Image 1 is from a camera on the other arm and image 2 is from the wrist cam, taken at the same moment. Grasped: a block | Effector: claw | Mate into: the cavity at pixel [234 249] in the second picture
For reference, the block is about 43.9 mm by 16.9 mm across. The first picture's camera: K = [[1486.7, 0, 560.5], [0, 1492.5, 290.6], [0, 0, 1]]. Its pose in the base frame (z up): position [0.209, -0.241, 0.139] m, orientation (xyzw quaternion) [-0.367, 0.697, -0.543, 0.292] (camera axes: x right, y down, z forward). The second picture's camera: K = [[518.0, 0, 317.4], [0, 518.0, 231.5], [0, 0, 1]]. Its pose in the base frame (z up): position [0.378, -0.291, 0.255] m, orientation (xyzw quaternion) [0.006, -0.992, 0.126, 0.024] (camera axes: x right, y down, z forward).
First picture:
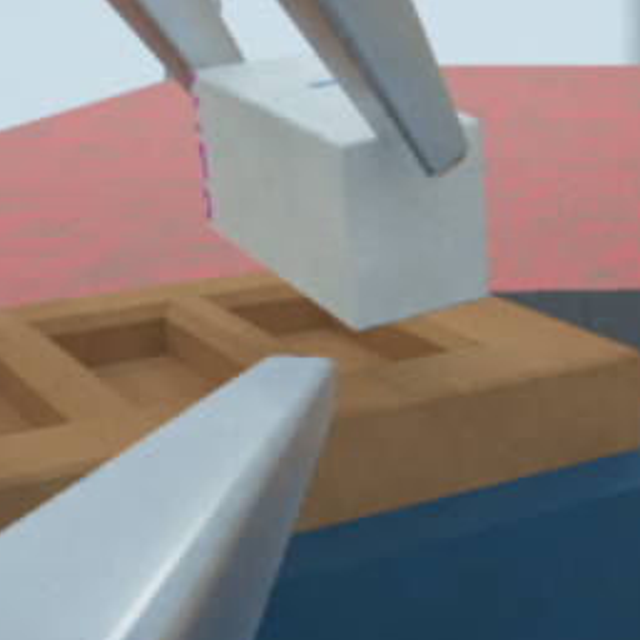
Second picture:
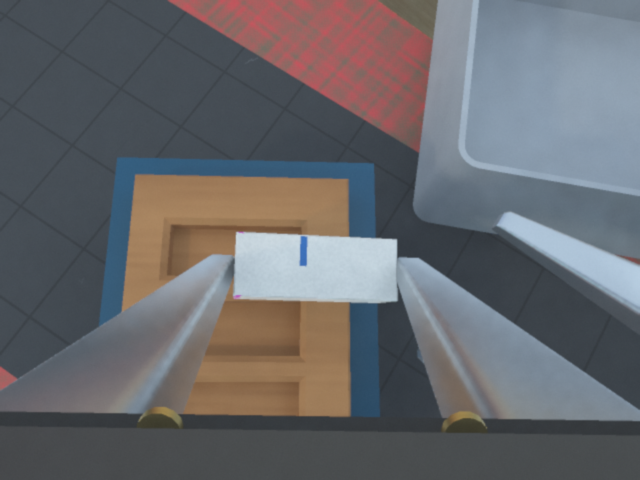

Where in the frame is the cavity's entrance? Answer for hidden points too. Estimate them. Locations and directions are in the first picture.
(333,318)
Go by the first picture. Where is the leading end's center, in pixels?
(338,261)
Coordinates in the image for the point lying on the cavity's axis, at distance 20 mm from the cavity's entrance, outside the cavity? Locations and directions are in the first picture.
(327,179)
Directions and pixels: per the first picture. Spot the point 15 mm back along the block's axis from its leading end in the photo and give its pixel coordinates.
(328,144)
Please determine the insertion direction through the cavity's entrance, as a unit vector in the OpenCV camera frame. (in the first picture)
[0.01, 0.97, 0.24]
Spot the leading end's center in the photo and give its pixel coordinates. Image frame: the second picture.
(307,273)
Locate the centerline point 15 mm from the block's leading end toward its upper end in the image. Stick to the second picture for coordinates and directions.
(314,268)
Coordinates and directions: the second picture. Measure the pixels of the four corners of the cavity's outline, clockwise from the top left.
(169,222), (301,225), (300,276), (165,274)
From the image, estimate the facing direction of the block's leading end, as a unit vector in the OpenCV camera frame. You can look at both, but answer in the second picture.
[-0.15, 0.16, 0.98]
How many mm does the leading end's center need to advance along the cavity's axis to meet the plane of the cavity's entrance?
14 mm
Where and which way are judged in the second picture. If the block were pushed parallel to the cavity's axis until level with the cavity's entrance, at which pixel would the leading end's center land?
(306,280)
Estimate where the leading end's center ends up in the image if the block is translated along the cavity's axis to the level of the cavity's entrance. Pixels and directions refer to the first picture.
(343,371)
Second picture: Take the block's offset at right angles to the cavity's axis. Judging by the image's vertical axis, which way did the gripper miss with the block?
Down
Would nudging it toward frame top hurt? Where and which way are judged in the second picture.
No
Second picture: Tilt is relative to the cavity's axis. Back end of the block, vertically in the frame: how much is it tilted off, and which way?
5°, down
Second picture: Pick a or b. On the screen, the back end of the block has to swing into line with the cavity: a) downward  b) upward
b
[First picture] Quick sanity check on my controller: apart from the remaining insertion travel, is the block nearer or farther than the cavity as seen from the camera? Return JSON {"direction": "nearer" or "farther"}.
{"direction": "nearer"}
